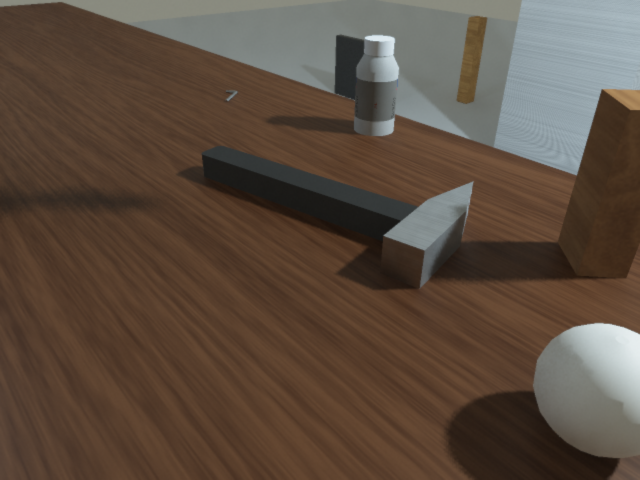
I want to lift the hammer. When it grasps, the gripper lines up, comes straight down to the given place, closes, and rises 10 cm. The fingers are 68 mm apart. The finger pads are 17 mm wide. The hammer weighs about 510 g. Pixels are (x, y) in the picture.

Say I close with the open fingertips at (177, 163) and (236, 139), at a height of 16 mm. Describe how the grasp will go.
A finger catches its edge, and pushes it aside.
